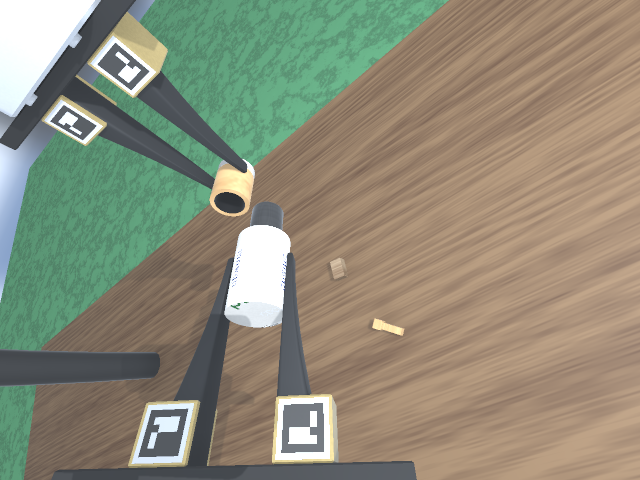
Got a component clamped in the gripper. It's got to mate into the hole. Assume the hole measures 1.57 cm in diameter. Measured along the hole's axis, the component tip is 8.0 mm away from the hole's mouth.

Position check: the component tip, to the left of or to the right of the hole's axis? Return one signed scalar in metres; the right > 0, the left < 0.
0.019

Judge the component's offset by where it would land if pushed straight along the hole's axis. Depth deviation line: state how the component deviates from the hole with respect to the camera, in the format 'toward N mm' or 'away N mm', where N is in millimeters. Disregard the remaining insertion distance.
toward 7 mm

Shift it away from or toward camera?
Away
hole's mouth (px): (229, 203)
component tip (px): (268, 212)
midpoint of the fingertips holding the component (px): (262, 258)
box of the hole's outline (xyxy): [214, 192, 245, 213]
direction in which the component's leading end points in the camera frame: [-0.02, -0.79, 0.62]
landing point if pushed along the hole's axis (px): (269, 200)
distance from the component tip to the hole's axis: 0.021 m
